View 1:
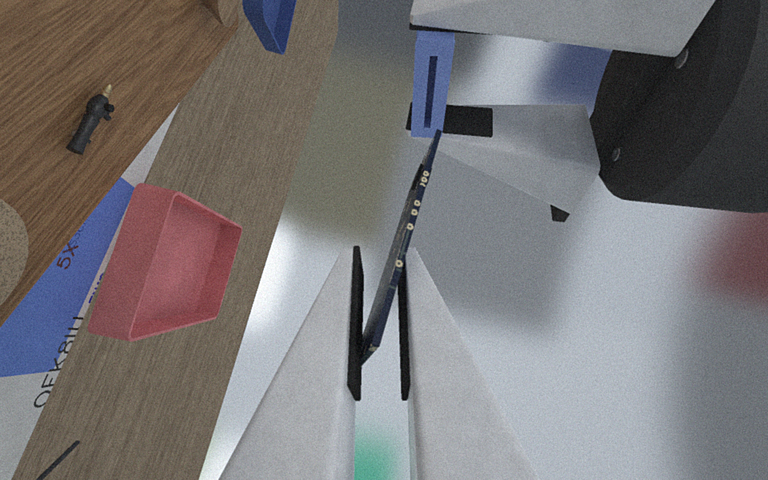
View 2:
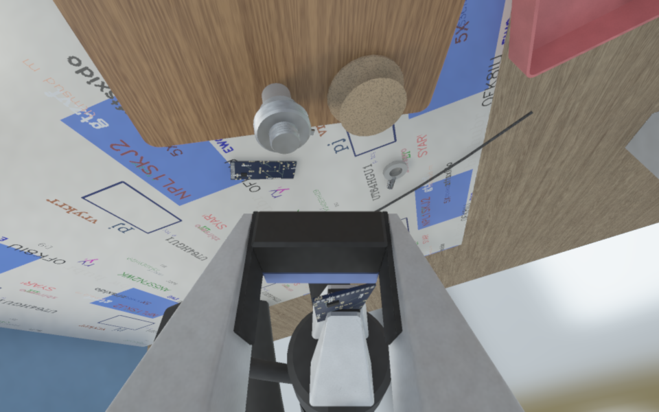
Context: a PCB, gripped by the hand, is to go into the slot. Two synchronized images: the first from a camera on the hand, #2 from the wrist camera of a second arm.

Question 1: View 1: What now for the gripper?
Tilt the PCB's back end 10° right, pivoting on its leading end. Twist it 15° counterclockwise, as seen from its back end. Shift the PCB 8.4 mm to the near side. Then guide it straight in.
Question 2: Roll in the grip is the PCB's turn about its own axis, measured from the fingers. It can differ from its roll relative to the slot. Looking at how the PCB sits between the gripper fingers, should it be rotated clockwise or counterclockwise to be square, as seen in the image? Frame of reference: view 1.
Counterclockwise
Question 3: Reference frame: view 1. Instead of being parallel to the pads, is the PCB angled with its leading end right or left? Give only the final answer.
Right
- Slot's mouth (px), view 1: [430, 95]
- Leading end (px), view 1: [425, 159]
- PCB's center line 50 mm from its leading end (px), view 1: [382, 299]
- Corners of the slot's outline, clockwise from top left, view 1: [429, 55], [437, 56], [430, 127], [423, 127]
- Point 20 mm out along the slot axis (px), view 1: [428, 135]
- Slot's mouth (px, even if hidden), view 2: [321, 266]
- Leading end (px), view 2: [344, 291]
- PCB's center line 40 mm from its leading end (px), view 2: [340, 308]
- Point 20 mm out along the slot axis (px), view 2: [322, 290]
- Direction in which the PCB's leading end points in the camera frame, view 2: [0.01, -0.46, -0.89]
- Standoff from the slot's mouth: 21.6 mm
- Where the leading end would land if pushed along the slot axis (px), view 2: [347, 266]
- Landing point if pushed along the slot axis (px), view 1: [427, 116]
